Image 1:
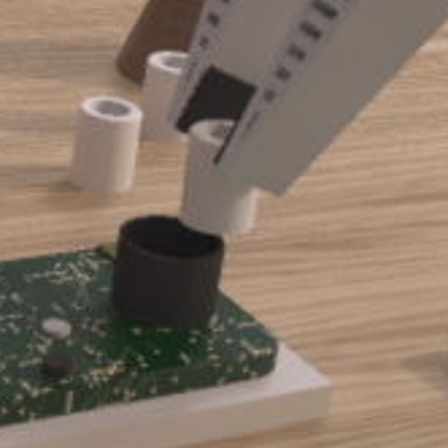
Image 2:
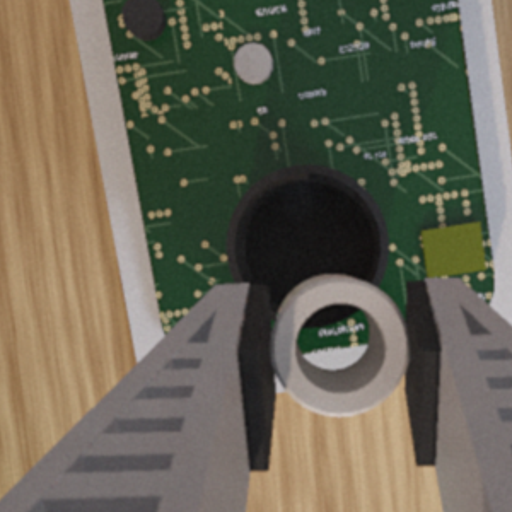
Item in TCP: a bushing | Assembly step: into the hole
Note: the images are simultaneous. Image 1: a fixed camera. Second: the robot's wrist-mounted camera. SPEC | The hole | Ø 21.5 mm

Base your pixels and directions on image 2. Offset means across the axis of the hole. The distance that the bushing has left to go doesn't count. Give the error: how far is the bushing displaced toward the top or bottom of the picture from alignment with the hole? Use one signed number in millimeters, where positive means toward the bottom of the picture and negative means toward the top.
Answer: +12 mm

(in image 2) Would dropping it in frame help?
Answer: No

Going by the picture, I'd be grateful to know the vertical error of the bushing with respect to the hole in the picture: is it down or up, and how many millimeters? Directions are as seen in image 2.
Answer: Down, 12 mm

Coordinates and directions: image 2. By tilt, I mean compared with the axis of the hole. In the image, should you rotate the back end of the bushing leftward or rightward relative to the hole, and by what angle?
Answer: Leftward, 2°

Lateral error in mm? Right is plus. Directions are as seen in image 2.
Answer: 4 mm
